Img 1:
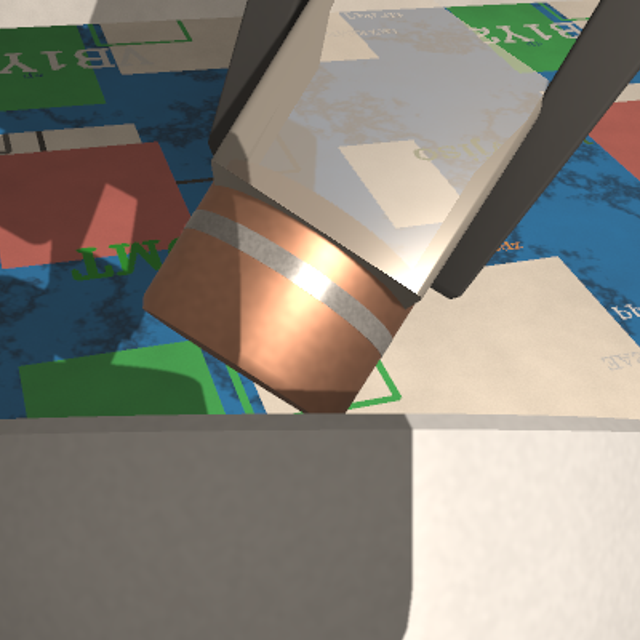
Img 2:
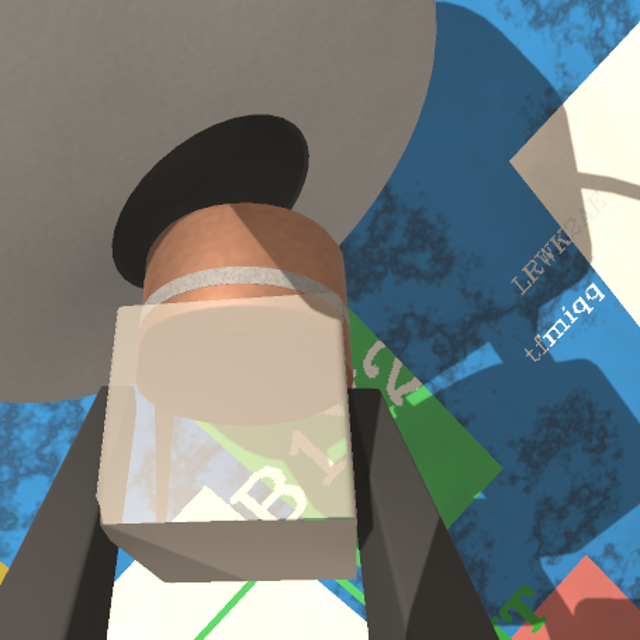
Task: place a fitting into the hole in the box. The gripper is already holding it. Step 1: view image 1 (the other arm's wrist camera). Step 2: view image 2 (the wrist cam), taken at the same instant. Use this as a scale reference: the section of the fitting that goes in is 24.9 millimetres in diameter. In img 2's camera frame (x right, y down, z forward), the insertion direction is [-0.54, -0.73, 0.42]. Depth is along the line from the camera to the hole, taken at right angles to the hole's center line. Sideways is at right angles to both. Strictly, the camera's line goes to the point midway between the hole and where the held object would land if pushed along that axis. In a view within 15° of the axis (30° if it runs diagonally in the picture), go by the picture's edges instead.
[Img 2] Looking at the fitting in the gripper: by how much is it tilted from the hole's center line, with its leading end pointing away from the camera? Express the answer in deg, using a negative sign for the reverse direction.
13.3
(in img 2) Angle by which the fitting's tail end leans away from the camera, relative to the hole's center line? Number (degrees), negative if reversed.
-13.3
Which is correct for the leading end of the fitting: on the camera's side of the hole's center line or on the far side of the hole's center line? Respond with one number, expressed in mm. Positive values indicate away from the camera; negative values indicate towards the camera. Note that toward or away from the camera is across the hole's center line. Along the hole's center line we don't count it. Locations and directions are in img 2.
2.4
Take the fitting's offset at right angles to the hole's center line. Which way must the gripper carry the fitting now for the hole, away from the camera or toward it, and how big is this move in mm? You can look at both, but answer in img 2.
Toward the camera, 2.4 mm.
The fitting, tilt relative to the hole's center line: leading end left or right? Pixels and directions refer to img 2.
right
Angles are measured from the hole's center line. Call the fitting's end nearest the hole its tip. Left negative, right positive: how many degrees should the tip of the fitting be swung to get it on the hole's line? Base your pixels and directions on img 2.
-30.5°
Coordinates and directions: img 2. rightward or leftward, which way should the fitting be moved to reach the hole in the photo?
rightward
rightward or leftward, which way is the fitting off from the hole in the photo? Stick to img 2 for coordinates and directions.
leftward
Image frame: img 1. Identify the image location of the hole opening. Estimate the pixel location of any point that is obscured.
(232,437)
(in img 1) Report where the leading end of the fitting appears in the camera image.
(237,369)
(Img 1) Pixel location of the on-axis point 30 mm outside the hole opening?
(230,150)
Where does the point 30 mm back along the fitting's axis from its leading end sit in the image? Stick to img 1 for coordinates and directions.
(387,129)
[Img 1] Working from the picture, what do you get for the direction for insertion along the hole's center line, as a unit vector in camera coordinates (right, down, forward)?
[0.01, 1.00, 0.01]
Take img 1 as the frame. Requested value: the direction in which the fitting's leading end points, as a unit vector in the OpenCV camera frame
[-0.53, 0.84, 0.06]
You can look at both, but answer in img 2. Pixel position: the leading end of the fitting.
(245,263)
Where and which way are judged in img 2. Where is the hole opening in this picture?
(215,210)
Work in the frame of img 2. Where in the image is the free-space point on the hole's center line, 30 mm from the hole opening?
(356,389)
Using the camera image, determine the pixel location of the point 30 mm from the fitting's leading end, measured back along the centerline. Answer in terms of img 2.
(243,495)
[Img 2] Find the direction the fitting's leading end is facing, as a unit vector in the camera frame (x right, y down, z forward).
[0.00, -0.86, 0.50]
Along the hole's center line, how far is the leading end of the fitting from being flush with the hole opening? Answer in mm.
7.4 mm
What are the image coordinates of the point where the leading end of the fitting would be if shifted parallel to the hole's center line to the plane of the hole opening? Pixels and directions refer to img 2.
(215,224)
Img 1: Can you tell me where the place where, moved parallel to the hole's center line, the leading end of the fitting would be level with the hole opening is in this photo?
(238,437)
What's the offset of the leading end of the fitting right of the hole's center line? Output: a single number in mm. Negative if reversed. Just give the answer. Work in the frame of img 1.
0.5
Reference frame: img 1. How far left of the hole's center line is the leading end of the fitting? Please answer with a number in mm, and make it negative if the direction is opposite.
-0.5
